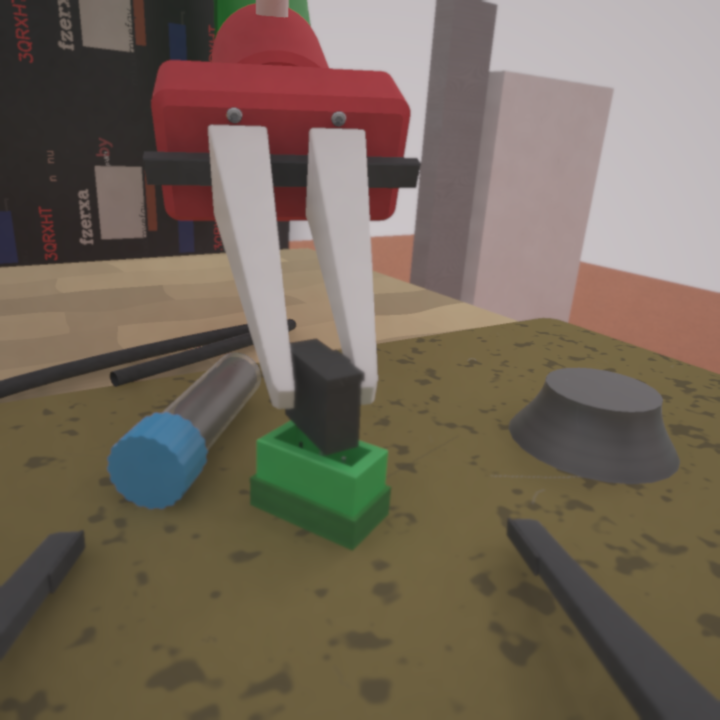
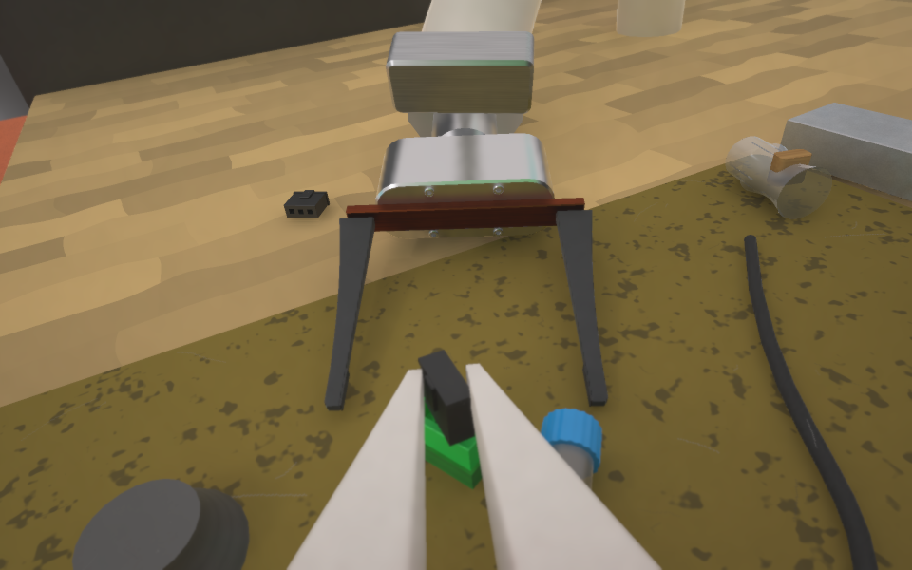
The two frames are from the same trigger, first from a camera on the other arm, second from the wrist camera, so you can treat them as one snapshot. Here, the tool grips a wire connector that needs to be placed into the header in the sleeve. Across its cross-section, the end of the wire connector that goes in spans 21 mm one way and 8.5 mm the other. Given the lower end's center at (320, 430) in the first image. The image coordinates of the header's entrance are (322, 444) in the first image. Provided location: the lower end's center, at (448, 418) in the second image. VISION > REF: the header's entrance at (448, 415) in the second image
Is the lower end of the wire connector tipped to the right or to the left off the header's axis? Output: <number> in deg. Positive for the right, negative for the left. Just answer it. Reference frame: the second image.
-2
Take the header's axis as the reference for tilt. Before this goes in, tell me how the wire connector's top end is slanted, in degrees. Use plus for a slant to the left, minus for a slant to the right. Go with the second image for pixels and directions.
-2°
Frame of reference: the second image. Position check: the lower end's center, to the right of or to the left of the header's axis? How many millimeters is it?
0.0 mm
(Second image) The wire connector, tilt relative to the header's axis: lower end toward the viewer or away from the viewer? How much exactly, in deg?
Toward, 2°
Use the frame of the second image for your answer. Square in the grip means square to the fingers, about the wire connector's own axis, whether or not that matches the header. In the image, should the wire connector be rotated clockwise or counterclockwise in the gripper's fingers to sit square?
clockwise
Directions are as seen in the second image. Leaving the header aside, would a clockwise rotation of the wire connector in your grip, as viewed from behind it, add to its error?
No
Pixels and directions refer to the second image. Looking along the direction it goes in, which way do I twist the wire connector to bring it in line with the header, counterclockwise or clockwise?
Twist it 28° counterclockwise.
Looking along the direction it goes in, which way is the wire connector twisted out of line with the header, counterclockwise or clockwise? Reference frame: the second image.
It's twisted 28° clockwise out of line.
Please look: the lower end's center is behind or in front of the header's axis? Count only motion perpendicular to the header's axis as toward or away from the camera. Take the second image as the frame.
In front
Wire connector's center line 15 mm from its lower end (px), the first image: (321, 372)
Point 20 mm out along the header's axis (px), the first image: (325, 363)
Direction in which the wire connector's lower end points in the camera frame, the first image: [-0.03, 0.92, 0.40]
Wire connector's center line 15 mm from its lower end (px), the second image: (445, 384)
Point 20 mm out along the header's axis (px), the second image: (442, 372)
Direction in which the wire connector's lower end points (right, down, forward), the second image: [0.05, 0.83, 0.56]
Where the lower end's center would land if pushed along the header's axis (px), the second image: (449, 422)
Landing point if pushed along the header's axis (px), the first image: (320, 438)
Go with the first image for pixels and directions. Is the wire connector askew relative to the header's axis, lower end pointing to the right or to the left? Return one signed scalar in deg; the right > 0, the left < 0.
1
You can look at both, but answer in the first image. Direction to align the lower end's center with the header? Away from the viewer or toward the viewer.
Toward
